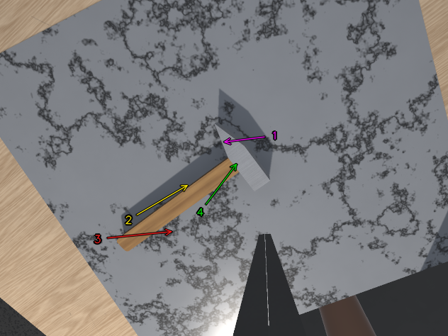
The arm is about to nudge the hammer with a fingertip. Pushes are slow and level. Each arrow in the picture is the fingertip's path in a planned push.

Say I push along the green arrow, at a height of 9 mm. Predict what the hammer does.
It slides, and turns clockwise by about 30° (seen from above).
